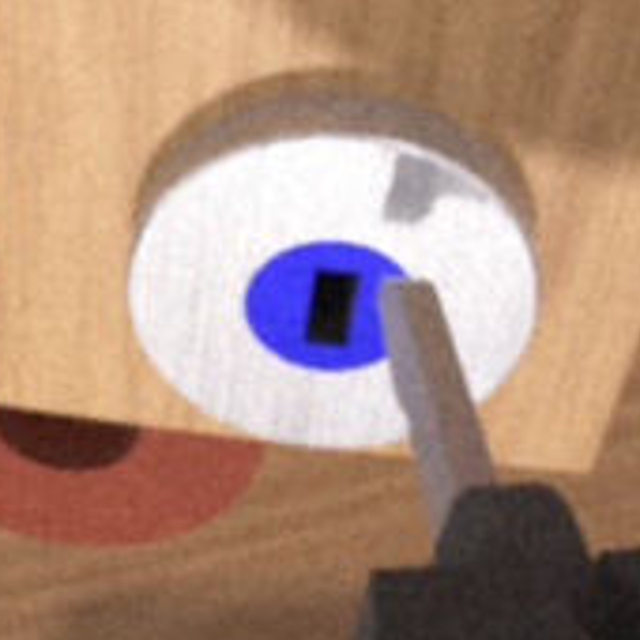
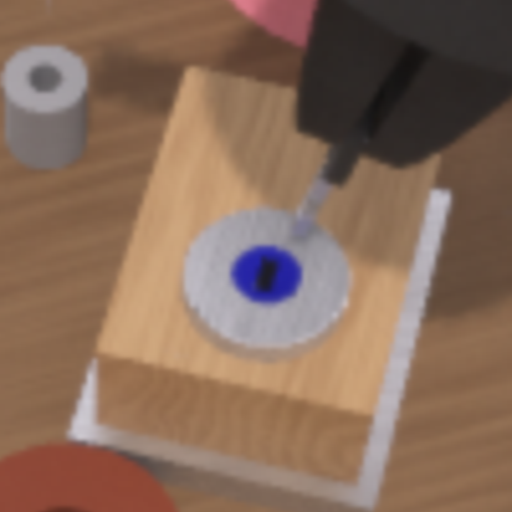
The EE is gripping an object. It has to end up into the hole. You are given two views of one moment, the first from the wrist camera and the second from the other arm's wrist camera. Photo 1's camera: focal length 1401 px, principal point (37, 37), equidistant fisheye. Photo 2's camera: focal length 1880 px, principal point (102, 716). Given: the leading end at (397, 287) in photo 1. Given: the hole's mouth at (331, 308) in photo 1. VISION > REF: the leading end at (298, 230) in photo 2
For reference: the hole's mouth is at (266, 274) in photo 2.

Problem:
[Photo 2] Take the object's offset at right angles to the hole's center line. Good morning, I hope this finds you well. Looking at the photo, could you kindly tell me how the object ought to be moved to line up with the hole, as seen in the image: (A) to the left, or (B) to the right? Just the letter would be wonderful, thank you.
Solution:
A
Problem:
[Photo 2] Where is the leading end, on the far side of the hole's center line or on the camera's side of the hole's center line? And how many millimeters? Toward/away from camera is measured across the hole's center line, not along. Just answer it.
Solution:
6.3 mm to the far side
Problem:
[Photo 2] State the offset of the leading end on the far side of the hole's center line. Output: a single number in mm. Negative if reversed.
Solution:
6.3
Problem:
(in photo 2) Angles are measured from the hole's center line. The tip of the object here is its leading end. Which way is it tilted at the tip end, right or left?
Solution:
left
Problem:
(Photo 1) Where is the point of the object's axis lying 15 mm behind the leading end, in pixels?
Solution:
(449, 465)
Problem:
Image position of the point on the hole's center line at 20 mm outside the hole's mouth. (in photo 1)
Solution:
(314, 534)
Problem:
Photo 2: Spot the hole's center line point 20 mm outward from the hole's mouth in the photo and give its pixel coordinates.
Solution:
(277, 200)
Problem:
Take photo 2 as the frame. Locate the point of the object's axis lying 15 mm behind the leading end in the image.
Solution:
(325, 177)
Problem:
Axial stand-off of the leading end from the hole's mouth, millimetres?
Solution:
4.9 mm
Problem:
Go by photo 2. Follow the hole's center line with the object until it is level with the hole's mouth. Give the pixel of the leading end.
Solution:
(295, 248)
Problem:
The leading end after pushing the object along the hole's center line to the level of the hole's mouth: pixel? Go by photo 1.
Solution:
(397, 238)
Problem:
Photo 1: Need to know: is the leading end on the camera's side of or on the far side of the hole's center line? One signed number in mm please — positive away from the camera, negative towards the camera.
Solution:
-6.2
